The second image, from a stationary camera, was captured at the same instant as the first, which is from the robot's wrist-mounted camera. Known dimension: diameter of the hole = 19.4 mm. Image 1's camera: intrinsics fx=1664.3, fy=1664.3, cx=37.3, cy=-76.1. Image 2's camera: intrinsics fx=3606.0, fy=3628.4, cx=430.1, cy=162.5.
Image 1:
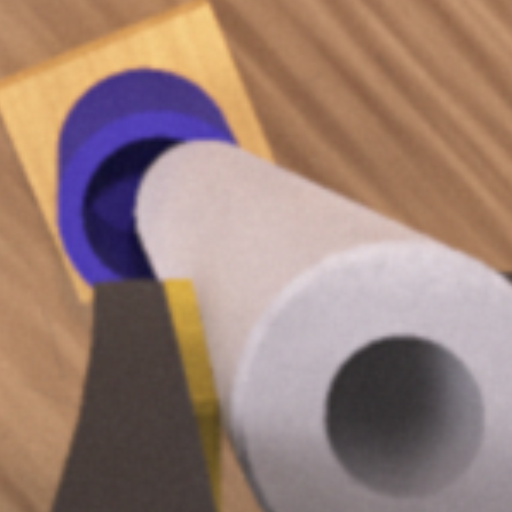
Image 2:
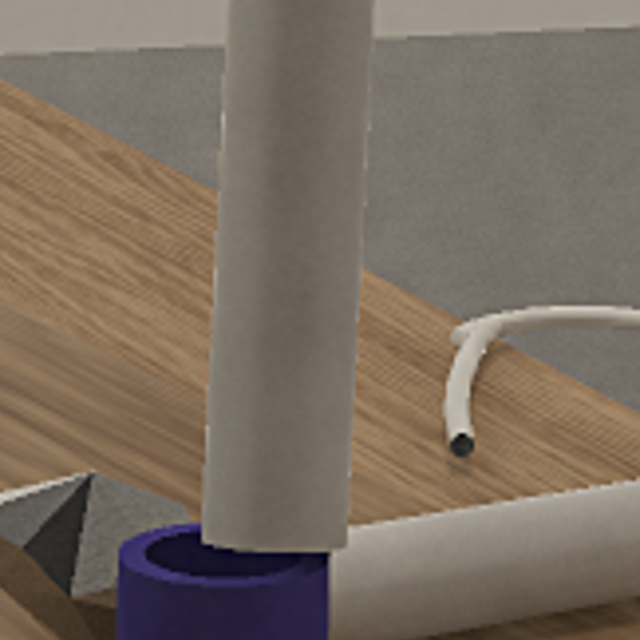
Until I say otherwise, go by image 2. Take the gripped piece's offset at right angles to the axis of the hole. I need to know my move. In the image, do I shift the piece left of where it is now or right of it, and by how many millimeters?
Left of it, 5.9 mm
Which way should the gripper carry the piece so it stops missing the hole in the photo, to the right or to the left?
It should carry it to the left.
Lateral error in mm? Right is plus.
5.9 mm
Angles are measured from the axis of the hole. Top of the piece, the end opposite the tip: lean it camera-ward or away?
Camera-ward
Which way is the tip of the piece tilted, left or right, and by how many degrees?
Left, 2 degrees
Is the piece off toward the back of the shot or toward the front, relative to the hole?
Toward the front
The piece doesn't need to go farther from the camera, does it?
Yes, it does.
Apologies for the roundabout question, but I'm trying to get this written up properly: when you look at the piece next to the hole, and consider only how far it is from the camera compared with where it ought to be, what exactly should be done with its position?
Move it farther from the camera
